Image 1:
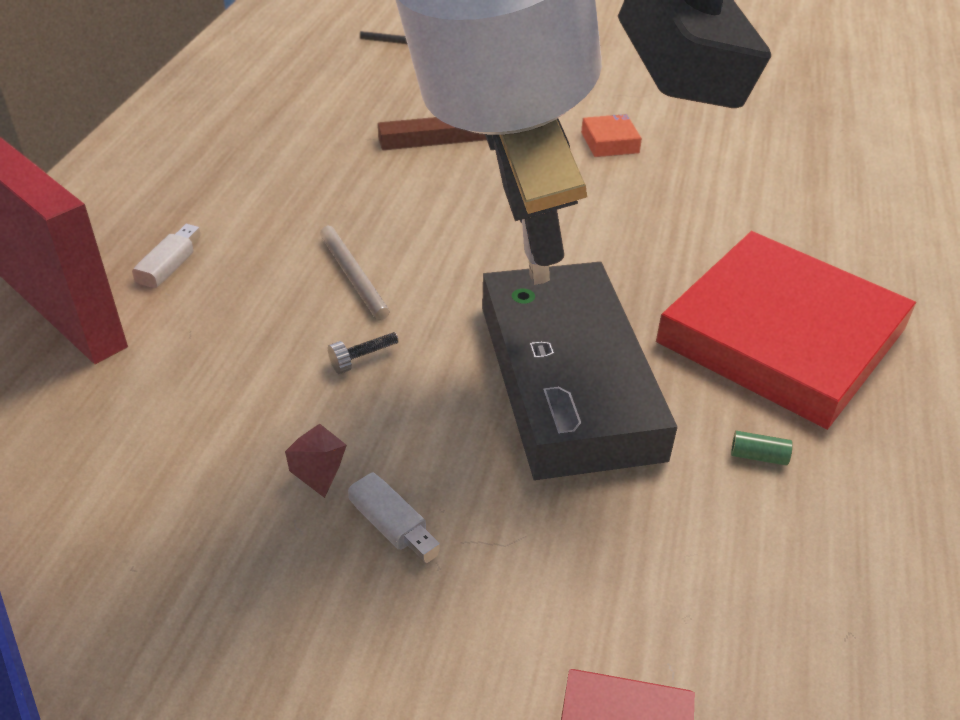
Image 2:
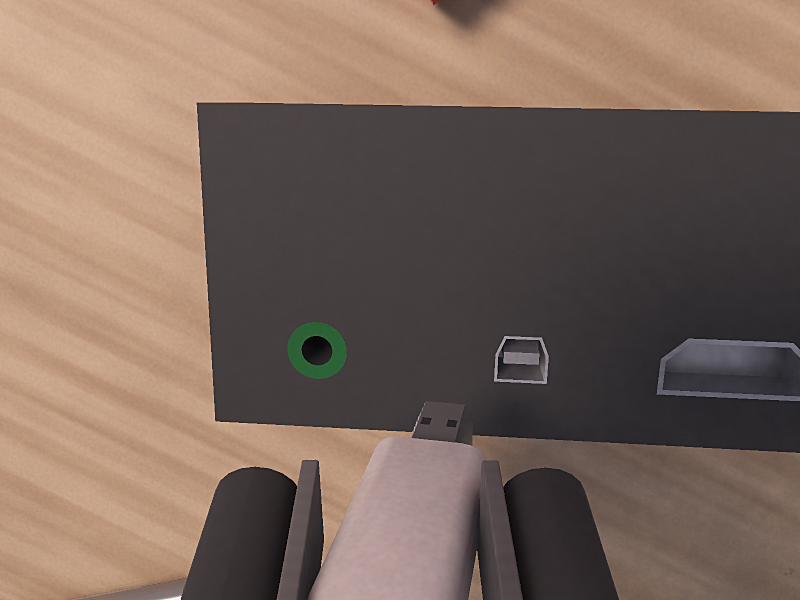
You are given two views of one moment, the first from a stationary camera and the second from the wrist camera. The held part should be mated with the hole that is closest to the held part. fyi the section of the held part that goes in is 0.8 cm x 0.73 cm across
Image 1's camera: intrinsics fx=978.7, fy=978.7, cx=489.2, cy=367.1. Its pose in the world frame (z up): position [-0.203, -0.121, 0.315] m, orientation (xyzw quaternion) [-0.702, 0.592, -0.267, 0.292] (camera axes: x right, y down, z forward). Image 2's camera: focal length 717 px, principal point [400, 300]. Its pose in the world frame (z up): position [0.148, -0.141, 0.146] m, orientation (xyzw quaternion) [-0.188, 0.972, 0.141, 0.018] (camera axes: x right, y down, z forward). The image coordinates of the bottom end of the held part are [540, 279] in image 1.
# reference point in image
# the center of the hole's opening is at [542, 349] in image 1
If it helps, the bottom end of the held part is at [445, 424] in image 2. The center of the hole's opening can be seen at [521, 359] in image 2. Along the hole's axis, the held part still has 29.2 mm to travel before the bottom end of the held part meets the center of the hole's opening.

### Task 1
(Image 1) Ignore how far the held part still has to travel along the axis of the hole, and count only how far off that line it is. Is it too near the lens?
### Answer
No
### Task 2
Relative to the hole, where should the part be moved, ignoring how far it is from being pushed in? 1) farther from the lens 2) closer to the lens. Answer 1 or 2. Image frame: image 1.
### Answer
2
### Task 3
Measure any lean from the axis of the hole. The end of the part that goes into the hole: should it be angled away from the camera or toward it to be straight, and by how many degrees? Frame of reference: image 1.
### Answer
Away from the camera, 5°
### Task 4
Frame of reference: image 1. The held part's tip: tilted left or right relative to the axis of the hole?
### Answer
right
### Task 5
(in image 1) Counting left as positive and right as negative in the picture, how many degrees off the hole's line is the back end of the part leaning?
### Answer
7°
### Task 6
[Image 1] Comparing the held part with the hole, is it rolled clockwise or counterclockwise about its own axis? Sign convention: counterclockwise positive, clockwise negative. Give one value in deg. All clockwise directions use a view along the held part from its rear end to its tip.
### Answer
1
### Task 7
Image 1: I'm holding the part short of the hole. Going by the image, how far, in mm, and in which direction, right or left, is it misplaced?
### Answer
3.5 mm, left
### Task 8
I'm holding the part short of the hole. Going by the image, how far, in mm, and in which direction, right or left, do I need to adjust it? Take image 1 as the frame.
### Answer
3.5 mm, right
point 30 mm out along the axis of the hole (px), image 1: [546, 296]
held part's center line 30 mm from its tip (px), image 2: [401, 568]
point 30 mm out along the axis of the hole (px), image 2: [537, 433]
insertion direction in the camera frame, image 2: [0.09, -0.27, 0.96]
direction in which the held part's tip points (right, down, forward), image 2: [0.21, -0.35, 0.91]
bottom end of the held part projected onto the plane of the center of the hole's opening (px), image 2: [449, 355]
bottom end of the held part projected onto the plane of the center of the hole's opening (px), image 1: [535, 329]
